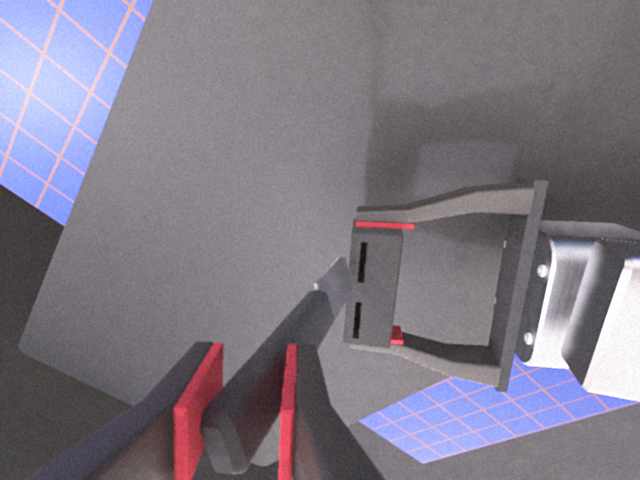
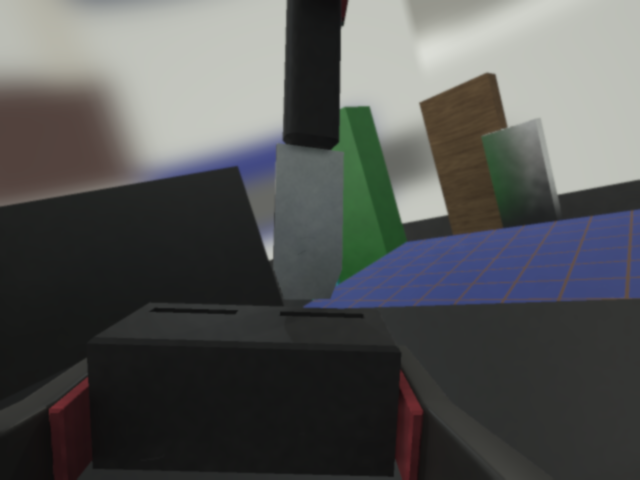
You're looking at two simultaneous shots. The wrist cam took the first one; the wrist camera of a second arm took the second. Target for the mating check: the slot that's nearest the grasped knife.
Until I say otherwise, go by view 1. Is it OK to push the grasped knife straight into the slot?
No. Swing the grasped knife's back end 11° right, pivoting on its tip. Turn it 18° clockwise, as seen from its back end. Shift the grasped knife 6 mm right and 4 mm toward the camera. Then slide it straight in.
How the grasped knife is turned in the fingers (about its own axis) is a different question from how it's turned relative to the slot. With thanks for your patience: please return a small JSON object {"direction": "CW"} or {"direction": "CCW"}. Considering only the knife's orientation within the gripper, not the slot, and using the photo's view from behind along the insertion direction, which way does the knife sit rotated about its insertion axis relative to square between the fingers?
{"direction": "CCW"}
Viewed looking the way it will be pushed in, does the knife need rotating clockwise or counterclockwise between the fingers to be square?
clockwise
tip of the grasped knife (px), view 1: [348, 270]
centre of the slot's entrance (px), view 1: [362, 262]
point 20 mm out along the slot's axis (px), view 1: [362, 278]
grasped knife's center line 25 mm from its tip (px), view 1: [333, 290]
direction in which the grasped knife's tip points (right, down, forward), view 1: [0.32, -0.26, 0.91]
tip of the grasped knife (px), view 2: [307, 299]
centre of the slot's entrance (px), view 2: [321, 314]
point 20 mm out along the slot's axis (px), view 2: [324, 232]
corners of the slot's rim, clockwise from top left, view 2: [280, 311], [363, 313], [365, 318], [278, 315]
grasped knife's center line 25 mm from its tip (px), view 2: [309, 204]
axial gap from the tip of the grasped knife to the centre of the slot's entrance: 2 mm
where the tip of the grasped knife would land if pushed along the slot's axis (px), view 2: [307, 306]
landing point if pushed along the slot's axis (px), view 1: [348, 268]
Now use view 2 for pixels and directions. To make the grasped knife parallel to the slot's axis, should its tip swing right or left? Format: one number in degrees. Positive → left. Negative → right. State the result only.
1
